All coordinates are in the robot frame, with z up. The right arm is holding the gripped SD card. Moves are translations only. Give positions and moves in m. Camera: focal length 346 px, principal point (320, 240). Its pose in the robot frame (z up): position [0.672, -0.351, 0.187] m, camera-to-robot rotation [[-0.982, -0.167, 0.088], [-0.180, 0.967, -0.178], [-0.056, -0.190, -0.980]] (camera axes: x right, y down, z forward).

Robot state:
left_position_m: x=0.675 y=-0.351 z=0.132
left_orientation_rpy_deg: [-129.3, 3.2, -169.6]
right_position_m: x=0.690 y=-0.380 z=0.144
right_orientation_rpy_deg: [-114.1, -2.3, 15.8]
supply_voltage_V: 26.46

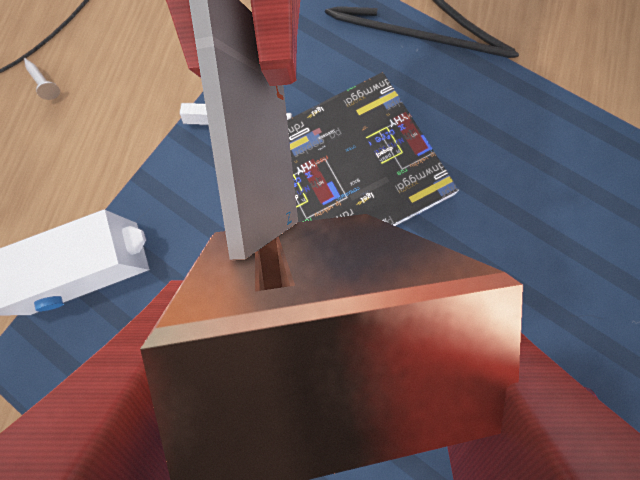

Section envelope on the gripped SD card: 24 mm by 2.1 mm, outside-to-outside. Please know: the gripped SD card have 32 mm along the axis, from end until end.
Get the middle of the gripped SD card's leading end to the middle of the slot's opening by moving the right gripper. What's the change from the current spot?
x=-0.002 y=0.004 z=0.009
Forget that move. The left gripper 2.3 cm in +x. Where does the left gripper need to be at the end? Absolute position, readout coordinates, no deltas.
x=0.698 y=-0.351 z=0.132
